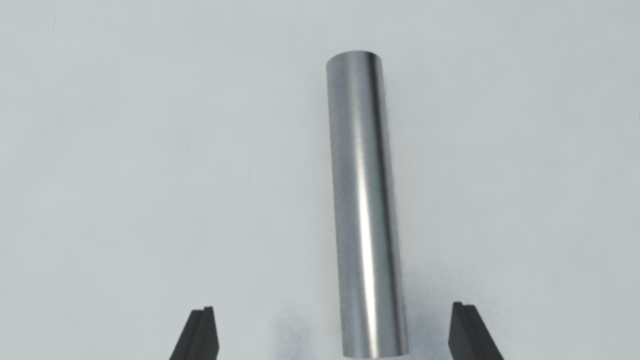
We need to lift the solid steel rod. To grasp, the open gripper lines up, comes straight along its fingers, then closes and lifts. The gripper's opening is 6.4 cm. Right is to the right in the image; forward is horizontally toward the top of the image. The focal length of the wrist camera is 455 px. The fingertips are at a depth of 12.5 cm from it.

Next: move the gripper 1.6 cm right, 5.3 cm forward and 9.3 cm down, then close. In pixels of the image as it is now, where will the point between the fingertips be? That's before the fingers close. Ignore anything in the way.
(362, 204)

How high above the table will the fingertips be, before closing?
1.2 cm

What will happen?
It's held firmly, and lifts cleanly.

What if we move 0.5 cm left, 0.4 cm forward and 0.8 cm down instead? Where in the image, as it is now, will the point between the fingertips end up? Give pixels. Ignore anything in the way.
(316, 309)

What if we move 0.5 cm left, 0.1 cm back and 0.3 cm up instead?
(316, 330)

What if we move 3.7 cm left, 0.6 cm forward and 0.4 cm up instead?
(197, 303)

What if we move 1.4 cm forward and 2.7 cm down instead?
(331, 276)

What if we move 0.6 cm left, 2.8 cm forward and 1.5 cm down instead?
(312, 231)

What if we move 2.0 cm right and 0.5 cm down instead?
(402, 324)
